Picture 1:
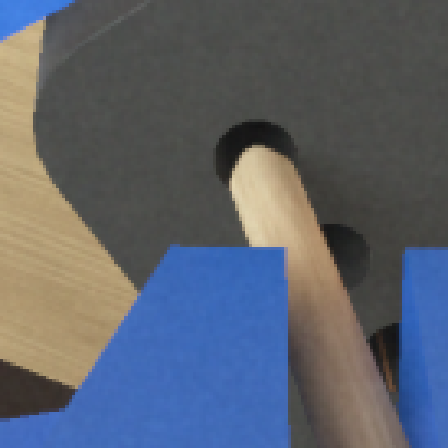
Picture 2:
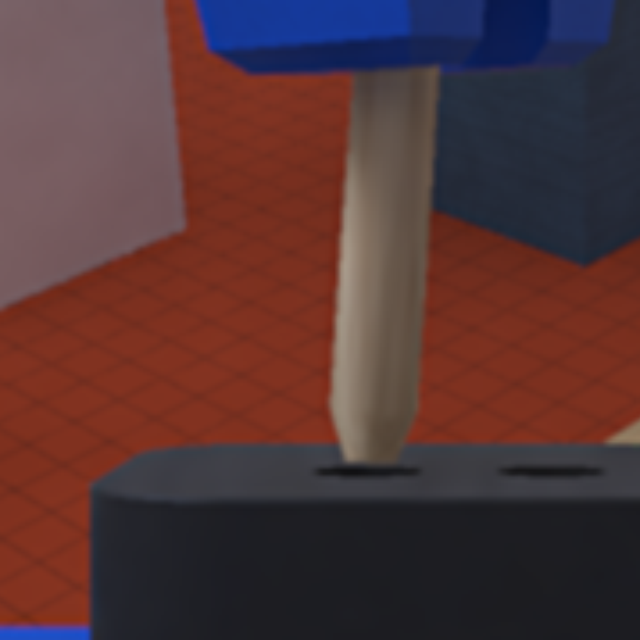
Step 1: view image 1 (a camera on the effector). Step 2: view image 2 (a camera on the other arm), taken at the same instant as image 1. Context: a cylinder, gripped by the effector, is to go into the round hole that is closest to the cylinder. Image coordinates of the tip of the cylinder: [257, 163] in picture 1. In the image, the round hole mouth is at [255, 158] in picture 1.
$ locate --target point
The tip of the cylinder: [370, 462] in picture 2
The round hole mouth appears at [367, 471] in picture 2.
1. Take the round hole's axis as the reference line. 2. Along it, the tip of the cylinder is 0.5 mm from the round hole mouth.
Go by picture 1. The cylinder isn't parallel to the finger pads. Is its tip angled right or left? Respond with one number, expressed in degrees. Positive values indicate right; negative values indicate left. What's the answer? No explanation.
-10

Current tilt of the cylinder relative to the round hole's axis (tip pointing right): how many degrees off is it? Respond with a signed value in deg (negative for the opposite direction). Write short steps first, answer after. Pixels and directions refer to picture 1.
Tip at [257, 163]
30 mm back along its center line: [344, 396]
If it were straight, that would be at [289, 397]
The difference has a component of 54.3 px right
At about 17.17 px/mm, that's 54.3 / 17.17 = 3.2 mm
Its back end leans asin(3.2 / 30) = 6° that way, so its tip points left
So: -6

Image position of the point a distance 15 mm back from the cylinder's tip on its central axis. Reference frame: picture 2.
[387, 196]

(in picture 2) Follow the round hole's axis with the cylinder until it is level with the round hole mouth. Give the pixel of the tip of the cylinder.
[370, 471]

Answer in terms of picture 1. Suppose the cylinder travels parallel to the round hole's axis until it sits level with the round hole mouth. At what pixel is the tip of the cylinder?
[256, 160]

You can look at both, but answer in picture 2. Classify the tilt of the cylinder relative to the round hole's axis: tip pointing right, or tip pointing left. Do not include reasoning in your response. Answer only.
left

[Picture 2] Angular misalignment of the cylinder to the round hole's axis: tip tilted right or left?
left
